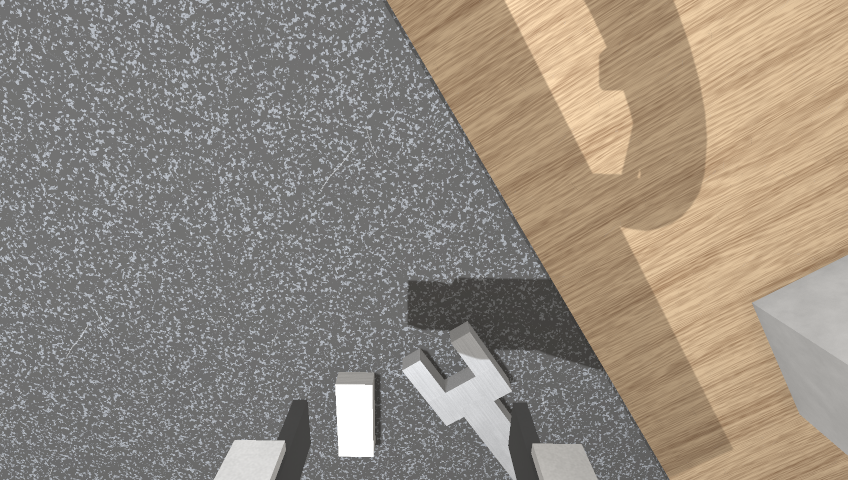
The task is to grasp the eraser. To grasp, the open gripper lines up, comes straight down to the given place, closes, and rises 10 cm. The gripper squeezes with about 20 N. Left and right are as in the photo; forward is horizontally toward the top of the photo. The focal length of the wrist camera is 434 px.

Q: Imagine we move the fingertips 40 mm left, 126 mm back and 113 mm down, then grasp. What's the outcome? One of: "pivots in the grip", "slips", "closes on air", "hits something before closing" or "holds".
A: holds
